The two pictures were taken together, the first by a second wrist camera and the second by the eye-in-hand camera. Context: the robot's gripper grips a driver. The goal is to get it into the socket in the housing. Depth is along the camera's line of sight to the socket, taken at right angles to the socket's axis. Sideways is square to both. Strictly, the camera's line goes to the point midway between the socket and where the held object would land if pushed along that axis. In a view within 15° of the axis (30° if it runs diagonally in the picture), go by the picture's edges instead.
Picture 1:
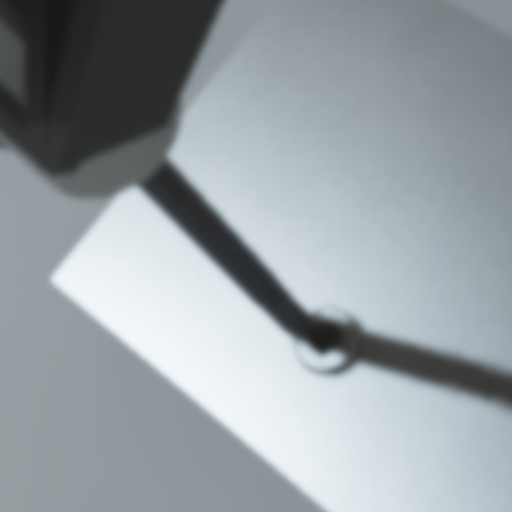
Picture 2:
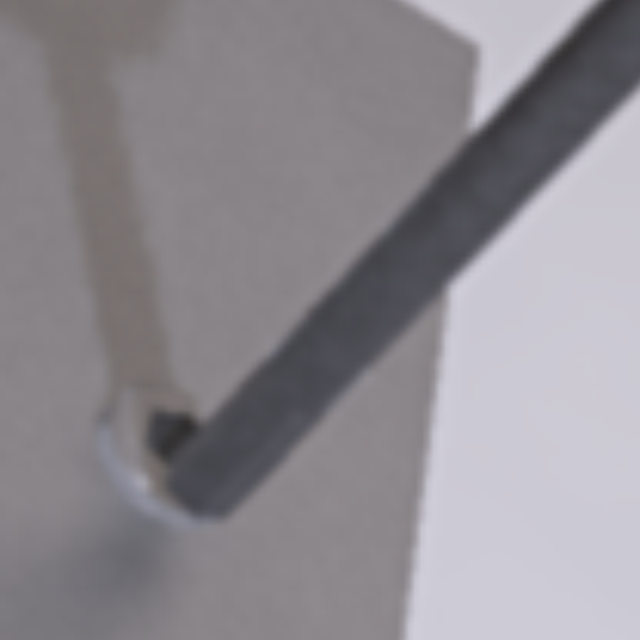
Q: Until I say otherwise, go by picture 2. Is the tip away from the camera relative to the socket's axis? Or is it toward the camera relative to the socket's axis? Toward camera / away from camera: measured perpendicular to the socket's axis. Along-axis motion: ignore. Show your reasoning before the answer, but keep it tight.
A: Picture 2: tip at [196, 492], socket at [183, 444]
Picture 1: tip at [295, 322], socket at [324, 338]
Let g be the gap along the axis, d the offset away from picture 2's camera, and s the offset to the right in picture 2
s ≈ 2.1 mm
In picture 2 it looks -1.3 mm out along the axis: 0.74 g + 0.67 d - 0.01 s = -1.3
In picture 1 it looks 3.7 mm out along the axis: 0.44 g - 0.86 d + 0.25 s = 3.7
Solving: g = 1.1 mm, d = -3.1 mm
So: Toward
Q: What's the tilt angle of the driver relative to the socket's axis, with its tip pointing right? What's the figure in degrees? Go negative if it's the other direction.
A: 1
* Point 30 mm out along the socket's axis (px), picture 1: [230, 242]
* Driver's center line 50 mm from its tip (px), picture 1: [121, 139]
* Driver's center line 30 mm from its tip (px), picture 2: [535, 133]
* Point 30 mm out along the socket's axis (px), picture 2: [521, 97]
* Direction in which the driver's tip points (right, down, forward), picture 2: [-0.64, 0.52, 0.57]
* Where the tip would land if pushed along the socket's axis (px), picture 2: [185, 503]
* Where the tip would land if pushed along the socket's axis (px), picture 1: [298, 325]
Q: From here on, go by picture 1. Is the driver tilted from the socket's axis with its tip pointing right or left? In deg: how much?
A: Left, 1°
